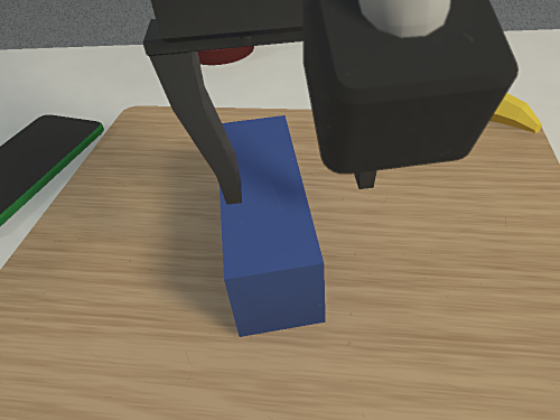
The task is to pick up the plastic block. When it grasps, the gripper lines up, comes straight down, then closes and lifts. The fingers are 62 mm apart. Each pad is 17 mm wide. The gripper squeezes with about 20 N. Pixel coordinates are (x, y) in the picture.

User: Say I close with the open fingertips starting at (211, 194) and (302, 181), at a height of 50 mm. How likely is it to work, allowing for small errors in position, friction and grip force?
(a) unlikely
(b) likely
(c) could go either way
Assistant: c
